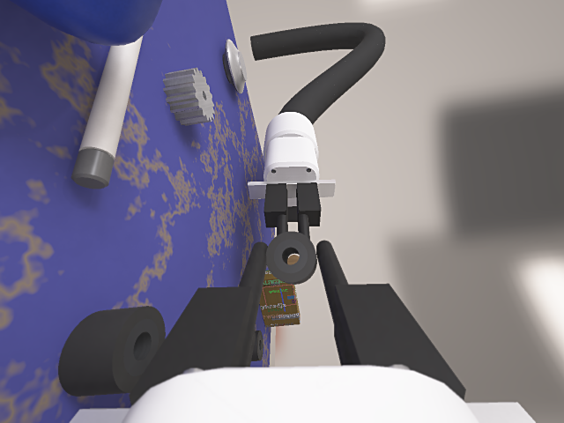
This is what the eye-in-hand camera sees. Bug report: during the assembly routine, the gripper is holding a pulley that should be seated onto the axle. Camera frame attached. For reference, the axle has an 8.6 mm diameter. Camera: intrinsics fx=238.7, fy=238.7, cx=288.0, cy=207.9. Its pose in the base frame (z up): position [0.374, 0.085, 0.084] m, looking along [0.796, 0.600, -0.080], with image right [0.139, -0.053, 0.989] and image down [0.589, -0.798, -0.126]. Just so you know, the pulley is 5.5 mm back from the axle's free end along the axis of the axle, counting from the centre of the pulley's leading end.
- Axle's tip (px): (294, 261)
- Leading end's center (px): (294, 261)
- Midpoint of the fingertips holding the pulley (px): (292, 250)
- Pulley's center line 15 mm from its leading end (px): (291, 257)
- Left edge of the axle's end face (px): (287, 261)
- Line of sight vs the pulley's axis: 10.7 degrees
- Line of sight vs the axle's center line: 8.3 degrees
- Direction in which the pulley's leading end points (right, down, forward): [0.14, 0.35, 0.92]
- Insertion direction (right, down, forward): [0.02, 0.36, 0.93]
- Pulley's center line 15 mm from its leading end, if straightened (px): (294, 257)
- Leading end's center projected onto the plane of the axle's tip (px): (294, 262)
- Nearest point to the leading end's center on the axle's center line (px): (294, 260)
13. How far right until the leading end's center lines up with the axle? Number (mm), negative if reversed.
0
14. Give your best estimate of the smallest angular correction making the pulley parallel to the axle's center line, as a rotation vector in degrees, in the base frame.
[-2, 7, 1]
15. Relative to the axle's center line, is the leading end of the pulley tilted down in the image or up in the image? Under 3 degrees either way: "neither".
neither
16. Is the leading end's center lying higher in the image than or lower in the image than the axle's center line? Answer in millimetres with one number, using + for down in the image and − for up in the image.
1
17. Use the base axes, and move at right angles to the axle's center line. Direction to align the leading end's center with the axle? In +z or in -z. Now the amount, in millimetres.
0 mm
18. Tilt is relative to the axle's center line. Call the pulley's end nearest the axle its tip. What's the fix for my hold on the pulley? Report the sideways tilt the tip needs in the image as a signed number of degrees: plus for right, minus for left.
-6.9°
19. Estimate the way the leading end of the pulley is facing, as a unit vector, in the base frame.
[0.96, 0.27, 0.02]
